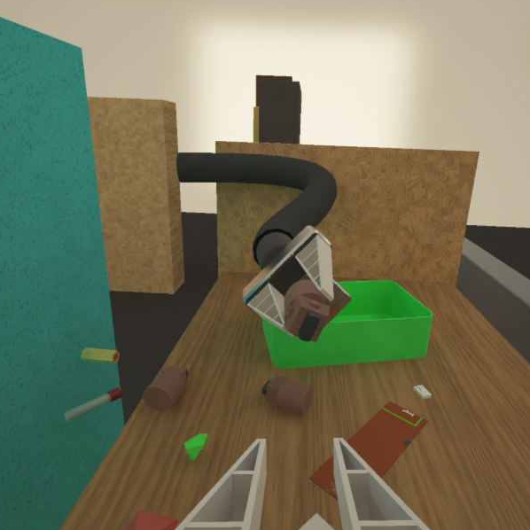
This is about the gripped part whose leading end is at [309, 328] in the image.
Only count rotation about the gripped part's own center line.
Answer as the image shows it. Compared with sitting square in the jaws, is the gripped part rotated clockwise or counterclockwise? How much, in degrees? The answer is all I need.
Counterclockwise, 23°
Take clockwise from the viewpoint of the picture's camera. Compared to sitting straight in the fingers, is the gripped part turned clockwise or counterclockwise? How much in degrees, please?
Counterclockwise, 23°
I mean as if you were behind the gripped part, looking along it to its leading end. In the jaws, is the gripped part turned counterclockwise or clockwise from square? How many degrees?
Clockwise, 23°
